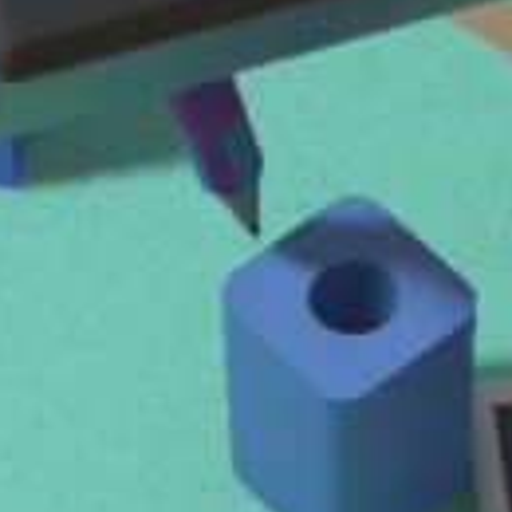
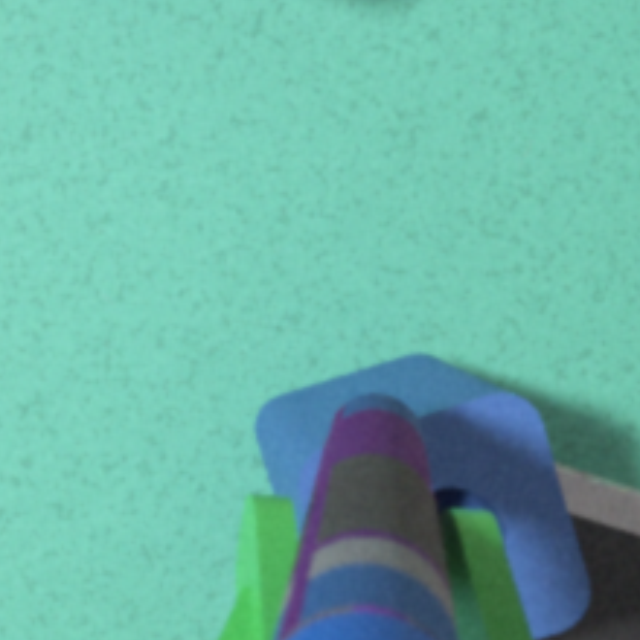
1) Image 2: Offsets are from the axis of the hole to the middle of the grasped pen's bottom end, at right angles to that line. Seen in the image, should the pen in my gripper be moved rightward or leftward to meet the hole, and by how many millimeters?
Rightward, 8.4 mm
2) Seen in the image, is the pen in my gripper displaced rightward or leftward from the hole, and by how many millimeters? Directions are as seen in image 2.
Leftward, 8.4 mm
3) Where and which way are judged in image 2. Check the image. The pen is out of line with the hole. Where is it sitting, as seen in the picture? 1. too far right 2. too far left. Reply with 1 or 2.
2
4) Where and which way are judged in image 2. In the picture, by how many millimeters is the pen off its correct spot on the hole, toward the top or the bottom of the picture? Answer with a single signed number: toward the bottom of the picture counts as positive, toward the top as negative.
-13.8 mm
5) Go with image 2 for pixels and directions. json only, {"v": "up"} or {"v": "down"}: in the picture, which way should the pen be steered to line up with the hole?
{"v": "down"}
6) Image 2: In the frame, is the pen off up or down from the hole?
up
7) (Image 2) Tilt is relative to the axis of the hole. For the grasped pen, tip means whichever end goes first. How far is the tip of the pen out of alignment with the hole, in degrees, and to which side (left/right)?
11 degrees, right
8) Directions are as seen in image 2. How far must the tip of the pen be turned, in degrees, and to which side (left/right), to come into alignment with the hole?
11 degrees, left
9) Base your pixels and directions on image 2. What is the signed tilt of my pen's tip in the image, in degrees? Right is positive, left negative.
11°
